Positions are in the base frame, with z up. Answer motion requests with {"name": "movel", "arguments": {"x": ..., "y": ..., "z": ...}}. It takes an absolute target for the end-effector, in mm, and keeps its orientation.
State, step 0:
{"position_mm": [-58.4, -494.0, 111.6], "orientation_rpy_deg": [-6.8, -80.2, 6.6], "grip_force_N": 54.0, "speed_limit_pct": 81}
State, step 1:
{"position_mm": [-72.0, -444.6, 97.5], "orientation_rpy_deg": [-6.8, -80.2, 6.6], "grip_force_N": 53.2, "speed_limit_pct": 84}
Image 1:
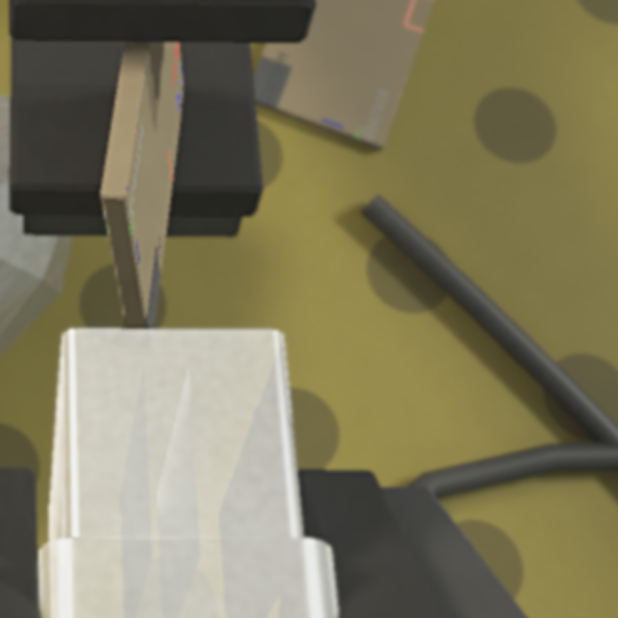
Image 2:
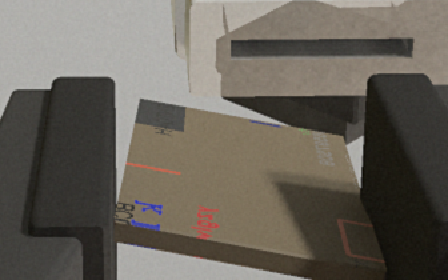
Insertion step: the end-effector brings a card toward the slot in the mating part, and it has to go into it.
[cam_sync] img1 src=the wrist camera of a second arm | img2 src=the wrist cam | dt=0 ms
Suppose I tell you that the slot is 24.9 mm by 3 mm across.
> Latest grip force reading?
53.2 N
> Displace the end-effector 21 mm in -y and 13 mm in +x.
{"name": "movel", "arguments": {"x": -59.0, "y": -465.6, "z": 97.5}}
